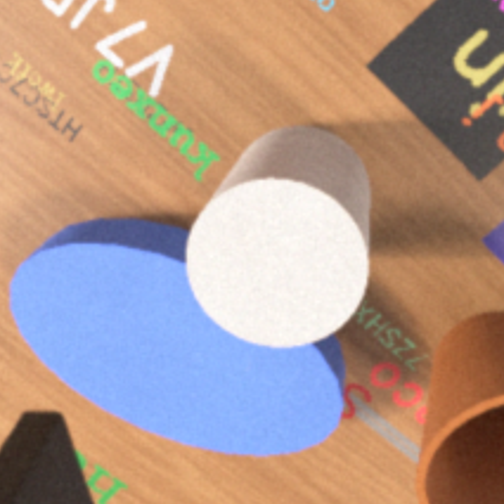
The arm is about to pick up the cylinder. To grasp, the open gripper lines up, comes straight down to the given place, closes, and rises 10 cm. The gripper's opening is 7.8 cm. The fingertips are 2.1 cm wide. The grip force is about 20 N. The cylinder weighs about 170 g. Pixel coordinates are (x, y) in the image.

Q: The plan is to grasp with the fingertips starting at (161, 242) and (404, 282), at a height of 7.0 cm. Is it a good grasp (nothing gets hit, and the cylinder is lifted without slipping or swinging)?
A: Yes.
